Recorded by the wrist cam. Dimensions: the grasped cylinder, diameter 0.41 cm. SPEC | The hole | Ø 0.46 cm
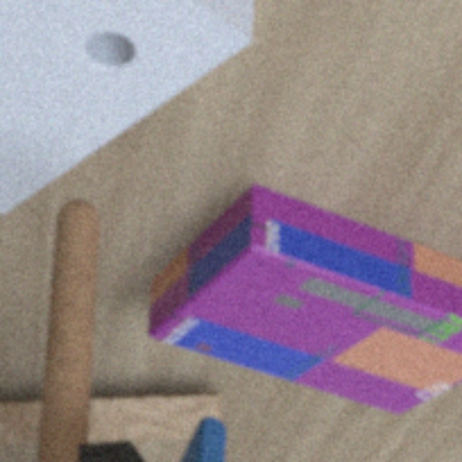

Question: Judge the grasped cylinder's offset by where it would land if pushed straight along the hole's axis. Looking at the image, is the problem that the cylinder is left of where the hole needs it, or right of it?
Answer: It's left of it.
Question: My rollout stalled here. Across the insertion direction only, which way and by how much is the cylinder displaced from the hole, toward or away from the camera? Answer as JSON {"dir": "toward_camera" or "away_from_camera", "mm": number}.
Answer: {"dir": "away_from_camera", "mm": 10}
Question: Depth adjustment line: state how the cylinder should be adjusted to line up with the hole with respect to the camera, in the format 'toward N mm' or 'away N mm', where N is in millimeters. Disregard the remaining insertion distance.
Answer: toward 10 mm
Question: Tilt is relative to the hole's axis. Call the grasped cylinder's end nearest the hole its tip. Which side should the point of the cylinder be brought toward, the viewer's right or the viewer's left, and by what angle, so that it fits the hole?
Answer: The viewer's right, 2.7°
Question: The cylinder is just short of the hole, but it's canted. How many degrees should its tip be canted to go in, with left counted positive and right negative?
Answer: -2.7°
